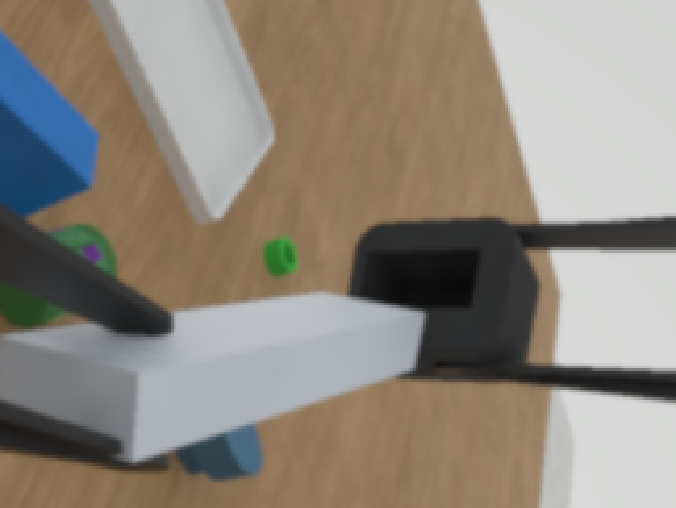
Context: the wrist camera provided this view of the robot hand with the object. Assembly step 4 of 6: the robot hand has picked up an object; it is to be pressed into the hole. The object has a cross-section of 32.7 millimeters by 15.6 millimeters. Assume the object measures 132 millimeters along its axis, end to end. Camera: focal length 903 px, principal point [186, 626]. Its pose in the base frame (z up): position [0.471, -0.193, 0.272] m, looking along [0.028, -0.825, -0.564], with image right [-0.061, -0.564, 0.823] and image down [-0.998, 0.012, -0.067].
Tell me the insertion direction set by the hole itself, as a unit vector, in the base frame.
[0.00, -1.00, -0.08]
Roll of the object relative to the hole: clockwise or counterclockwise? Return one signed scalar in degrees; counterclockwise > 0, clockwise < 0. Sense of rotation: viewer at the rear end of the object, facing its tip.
-10
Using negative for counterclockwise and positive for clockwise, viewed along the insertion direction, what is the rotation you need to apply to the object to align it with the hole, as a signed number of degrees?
-10°
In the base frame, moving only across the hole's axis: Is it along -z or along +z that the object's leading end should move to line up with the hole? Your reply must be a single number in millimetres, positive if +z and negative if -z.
15
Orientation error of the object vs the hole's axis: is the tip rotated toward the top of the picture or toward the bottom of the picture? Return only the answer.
up
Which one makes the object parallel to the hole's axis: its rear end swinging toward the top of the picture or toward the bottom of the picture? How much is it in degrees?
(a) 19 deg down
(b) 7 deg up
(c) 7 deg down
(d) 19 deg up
d
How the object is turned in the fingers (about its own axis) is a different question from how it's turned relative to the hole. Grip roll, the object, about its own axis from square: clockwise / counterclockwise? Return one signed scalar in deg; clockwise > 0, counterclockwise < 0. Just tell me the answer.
19
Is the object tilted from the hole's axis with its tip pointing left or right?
right
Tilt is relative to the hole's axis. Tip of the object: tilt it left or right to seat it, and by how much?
Left by 7°
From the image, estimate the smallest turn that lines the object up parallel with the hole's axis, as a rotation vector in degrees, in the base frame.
[8, 1, -19]
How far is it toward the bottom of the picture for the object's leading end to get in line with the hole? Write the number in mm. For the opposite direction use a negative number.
-13
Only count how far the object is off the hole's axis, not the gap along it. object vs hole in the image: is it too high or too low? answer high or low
low
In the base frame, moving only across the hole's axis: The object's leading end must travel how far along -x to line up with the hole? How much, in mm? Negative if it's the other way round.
-12
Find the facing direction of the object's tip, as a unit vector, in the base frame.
[0.32, -0.94, 0.06]
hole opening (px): [417, 279]
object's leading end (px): [366, 330]
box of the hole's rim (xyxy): [357, 248, 481, 308]
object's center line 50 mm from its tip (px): [283, 349]
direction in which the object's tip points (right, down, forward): [0.57, -0.34, 0.75]
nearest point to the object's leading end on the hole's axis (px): [414, 275]
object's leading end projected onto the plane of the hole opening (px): [370, 333]
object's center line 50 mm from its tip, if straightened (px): [299, 273]
